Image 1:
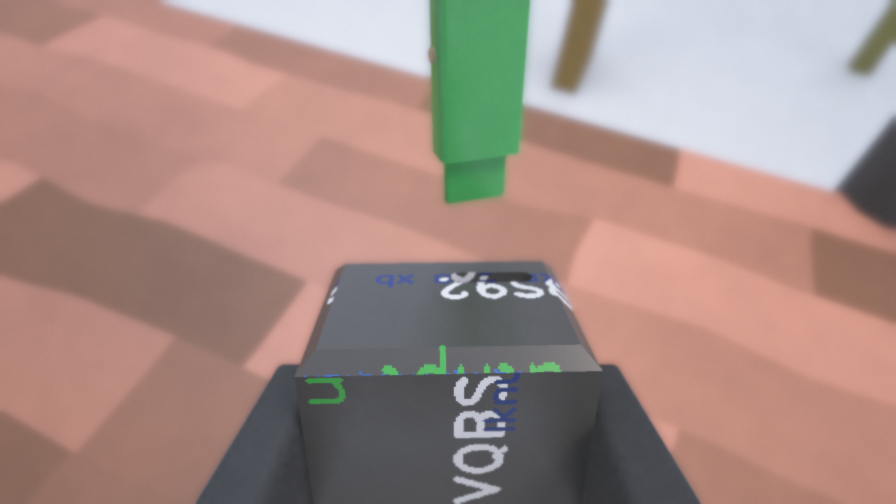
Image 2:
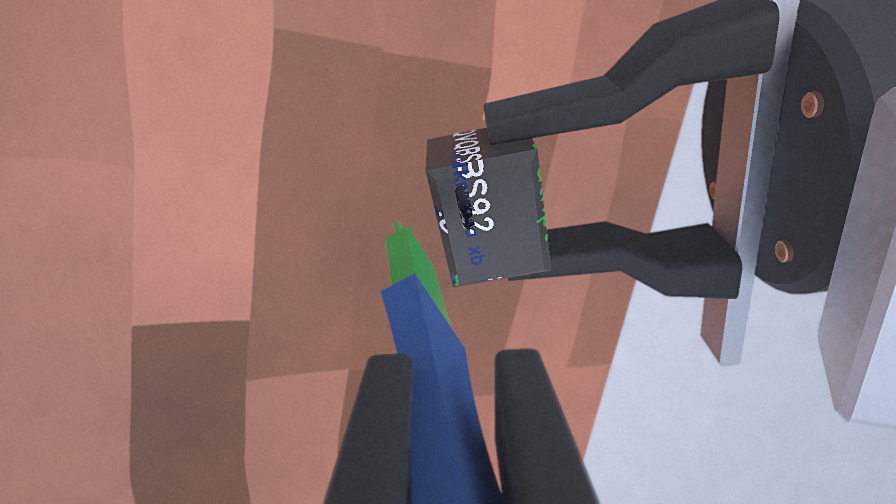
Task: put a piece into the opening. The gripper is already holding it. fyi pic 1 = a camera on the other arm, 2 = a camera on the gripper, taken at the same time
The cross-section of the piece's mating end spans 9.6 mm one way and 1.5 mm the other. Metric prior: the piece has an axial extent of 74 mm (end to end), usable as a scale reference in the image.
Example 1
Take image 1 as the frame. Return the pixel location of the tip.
(474, 198)

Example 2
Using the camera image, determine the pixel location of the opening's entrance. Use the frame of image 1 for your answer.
(491, 277)

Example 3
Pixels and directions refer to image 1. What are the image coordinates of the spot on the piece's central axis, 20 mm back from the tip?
(478, 58)

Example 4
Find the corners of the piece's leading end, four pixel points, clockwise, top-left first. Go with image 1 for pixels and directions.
(444, 200), (500, 192), (503, 196), (447, 205)

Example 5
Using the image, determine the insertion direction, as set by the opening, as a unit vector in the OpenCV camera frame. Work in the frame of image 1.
[0.00, 0.91, 0.41]

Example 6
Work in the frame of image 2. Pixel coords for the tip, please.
(406, 237)

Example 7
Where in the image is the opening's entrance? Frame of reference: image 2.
(465, 207)

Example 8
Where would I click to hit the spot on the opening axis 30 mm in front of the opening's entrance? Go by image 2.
(473, 283)

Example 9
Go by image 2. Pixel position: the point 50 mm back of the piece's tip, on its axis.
(445, 413)

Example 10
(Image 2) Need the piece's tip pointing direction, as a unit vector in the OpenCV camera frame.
[-0.17, -0.48, 0.86]

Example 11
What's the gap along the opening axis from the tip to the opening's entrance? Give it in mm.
6 mm

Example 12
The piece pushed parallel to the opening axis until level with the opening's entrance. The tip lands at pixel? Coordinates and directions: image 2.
(407, 223)

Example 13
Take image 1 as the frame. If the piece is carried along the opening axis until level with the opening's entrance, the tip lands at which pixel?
(473, 237)

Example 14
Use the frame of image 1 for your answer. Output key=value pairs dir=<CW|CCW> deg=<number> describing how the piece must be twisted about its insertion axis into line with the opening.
dir=CW deg=16

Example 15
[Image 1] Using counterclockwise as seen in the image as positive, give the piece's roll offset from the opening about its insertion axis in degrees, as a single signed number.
16

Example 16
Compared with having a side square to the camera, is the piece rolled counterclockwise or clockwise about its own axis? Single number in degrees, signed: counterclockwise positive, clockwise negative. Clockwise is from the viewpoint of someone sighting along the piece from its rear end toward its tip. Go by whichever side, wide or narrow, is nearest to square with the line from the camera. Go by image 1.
21

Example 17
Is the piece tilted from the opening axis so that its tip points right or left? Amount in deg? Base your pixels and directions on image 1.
0°

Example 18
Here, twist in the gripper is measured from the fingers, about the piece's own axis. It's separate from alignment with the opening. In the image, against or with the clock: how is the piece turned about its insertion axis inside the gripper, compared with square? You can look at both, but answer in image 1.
against the clock

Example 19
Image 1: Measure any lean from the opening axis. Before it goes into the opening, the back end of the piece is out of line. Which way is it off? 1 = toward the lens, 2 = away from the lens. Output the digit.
1

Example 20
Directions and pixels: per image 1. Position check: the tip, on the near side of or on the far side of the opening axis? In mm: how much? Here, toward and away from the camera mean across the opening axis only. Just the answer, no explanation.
far side, 13 mm

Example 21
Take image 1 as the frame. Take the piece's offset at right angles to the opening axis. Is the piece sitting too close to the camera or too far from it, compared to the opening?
Too far

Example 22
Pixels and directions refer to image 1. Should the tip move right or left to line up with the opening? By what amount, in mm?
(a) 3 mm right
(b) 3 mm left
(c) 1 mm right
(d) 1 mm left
a

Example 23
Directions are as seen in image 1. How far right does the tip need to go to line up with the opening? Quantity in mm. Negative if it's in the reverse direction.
3
